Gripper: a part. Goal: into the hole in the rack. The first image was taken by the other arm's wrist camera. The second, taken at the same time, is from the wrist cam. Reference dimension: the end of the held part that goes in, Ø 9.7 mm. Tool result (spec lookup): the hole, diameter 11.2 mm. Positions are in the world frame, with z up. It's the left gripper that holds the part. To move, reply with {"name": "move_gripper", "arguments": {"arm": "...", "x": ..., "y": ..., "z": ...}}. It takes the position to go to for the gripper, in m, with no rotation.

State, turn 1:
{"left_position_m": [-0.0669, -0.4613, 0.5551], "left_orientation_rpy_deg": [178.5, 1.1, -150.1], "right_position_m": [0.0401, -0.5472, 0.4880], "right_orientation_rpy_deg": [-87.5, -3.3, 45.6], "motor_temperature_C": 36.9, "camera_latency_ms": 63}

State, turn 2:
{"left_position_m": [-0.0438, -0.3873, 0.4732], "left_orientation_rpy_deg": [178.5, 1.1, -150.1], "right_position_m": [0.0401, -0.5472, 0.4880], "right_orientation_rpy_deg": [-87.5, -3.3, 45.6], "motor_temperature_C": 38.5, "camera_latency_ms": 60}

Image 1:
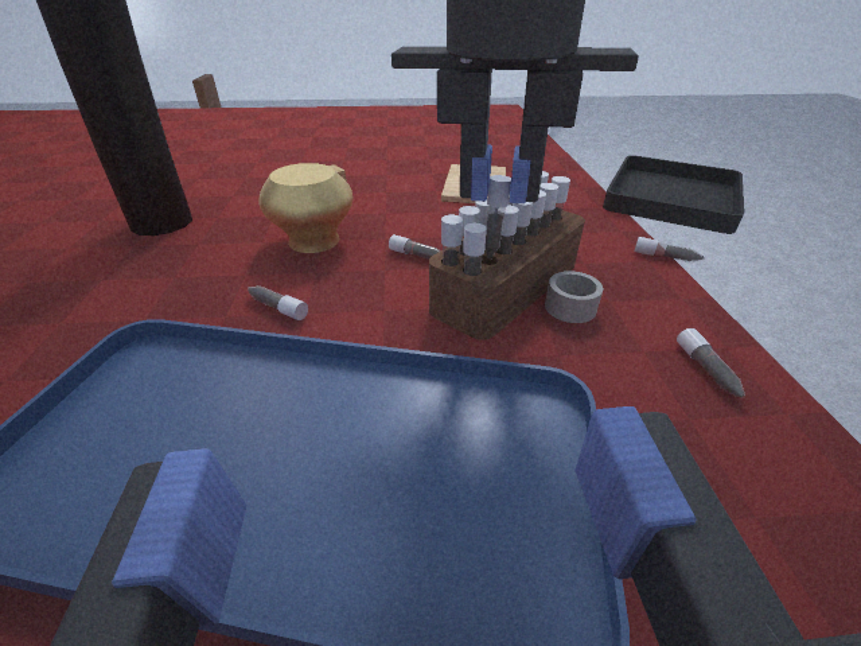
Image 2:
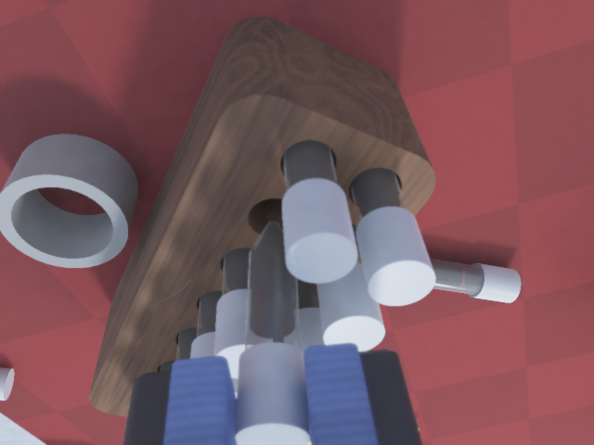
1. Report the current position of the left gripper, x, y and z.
[-0.0438, -0.3873, 0.4732]
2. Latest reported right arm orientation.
[-87.5, -3.3, 45.6]
